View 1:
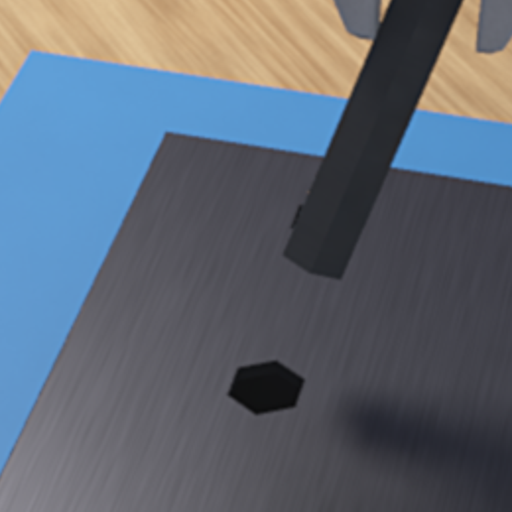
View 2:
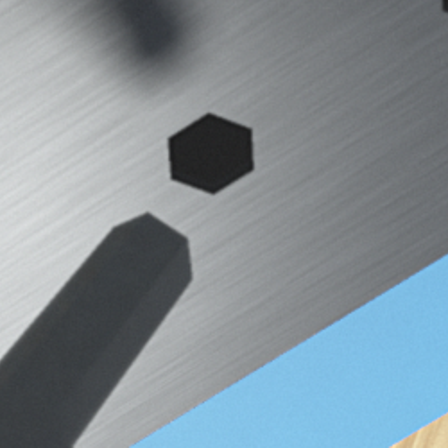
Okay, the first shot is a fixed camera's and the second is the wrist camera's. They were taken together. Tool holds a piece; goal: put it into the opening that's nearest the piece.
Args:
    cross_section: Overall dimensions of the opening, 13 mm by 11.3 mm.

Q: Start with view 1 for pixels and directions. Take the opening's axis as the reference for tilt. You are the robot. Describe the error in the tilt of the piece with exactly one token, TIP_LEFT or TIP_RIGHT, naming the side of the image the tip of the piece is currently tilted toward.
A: TIP_LEFT

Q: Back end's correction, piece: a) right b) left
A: b

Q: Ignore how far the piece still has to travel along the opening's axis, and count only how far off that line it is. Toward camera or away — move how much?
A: 5.5 mm toward the camera.

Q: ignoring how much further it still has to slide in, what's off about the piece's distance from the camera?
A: it's too far

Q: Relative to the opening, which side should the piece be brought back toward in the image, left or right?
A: Left

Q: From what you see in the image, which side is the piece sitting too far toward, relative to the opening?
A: The right

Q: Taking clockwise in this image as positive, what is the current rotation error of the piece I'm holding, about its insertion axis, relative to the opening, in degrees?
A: -3°

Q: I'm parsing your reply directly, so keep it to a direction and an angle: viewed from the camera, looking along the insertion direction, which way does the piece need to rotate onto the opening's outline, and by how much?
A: clockwise 3°

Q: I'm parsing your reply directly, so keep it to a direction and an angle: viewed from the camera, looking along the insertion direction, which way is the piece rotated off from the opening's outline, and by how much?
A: counterclockwise 3°

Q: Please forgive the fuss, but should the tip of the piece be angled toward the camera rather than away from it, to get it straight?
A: No
